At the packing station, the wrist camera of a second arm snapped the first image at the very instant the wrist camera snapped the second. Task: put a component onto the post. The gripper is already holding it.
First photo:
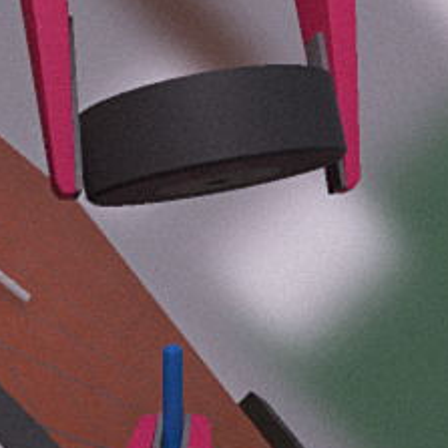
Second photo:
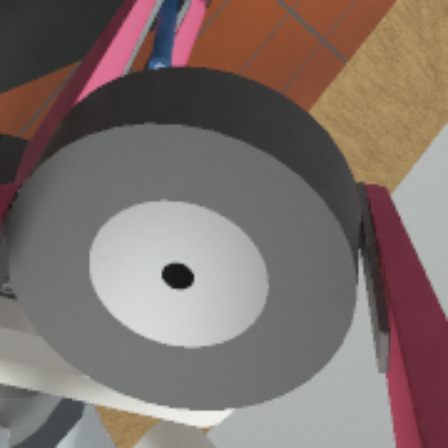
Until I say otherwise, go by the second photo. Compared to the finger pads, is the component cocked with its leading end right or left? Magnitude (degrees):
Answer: Right, 7 degrees

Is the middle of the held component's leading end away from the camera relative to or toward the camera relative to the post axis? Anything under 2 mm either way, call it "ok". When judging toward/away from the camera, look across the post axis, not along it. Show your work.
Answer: The second photo: leading end at (199, 203), post at (159, 68)
The first photo: leading end at (218, 181), post at (172, 345)
Let g be the gap along the axis, d the offset away from the second photo's camera, and s the offset to the right in the second photo
s ≈ 7.9 mm
In the second photo it looks 17.0 mm out along the axis: 0.68 g + 0.73 d - 0.03 s = 17.0
In the first photo it looks 26.3 mm out along the axis: 0.97 g - 0.24 d + 0.04 s = 26.3
Solving: g = 26.5 mm, d = -1.1 mm
Final answer: ok

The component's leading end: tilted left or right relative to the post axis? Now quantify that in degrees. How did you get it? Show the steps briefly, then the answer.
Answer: Leading end at (199, 203)
10 mm back along its center line: (183, 257)
If it were straight, that would be at (193, 268)
The difference has a component of 11.7 px left
At about 8.0 px/mm, that's 11.7 / 8.0 = 1.5 mm
Its tail end leans asin(1.5 / 10) = 9° that way, so its leading end points right
Final answer: Right, 9 degrees

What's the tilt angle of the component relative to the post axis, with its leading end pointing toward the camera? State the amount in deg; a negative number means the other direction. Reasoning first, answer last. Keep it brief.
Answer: Leading end at (199, 203)
10 mm back along its center line: (183, 257)
If it were straight, that would be at (193, 268)
The difference has a component of 9.0 px toward the camera
At about 5.14 px/mm, that's 9.0 / 5.14 = 1.8 mm
Its tail end leans asin(1.8 / 10) = 10° that way, so its leading end points away from the camera
Final answer: -10
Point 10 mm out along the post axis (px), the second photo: (153, 114)
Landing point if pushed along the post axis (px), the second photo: (210, 67)
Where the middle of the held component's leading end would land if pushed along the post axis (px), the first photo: (218, 340)
